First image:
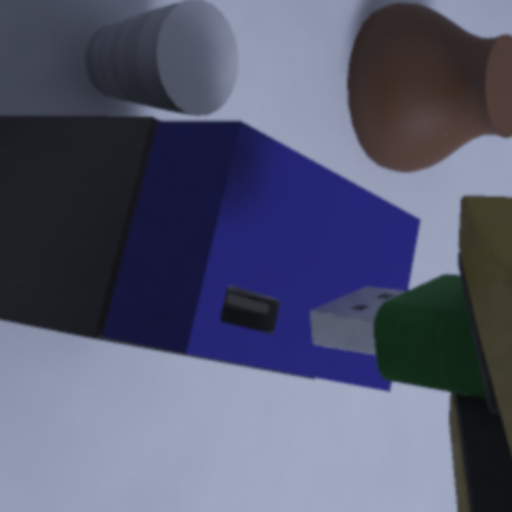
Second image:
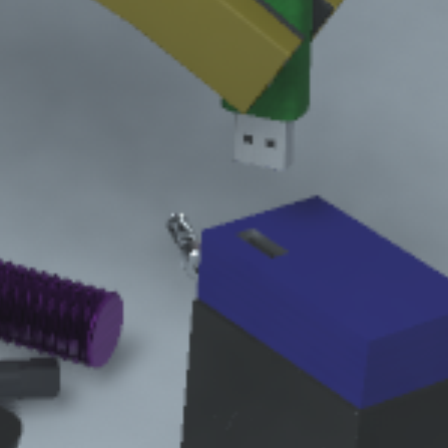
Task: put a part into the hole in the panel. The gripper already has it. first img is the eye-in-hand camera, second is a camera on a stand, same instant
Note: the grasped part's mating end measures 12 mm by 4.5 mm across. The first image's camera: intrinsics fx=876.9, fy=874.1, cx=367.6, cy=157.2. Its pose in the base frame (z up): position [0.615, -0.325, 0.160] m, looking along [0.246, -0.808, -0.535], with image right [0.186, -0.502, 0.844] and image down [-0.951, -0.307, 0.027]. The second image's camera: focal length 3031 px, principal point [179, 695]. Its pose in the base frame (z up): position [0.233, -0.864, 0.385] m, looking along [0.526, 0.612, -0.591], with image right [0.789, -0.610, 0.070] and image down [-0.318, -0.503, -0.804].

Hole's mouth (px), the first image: [251, 310]
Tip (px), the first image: [339, 314]
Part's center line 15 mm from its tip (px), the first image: [436, 327]
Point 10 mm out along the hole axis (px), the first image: [307, 319]
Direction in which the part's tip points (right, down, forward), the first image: [-0.79, 0.00, 0.61]
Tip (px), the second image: [263, 163]
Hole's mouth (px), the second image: [262, 243]
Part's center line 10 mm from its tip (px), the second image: [264, 118]
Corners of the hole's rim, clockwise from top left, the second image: [234, 234], [253, 228], [290, 252], [271, 258]
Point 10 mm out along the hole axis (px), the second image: [266, 201]
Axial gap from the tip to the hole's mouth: 17.3 mm
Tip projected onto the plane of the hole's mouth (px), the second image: [256, 235]
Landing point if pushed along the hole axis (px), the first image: [238, 299]
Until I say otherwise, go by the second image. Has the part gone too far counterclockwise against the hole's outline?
Yes
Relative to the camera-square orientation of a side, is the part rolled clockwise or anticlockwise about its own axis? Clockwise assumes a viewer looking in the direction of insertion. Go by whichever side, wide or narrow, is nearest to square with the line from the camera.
Clockwise
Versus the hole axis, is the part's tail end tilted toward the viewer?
No
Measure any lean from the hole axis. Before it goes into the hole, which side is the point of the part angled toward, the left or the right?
It's angled toward the right.
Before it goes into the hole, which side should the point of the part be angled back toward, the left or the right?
It should be angled back toward the left.
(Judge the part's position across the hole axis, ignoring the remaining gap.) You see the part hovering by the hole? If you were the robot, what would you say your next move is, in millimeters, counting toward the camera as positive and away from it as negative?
+3.2 mm
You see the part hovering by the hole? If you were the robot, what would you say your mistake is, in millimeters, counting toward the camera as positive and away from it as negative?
-3.2 mm
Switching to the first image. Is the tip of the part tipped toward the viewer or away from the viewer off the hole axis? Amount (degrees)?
Away, 5°
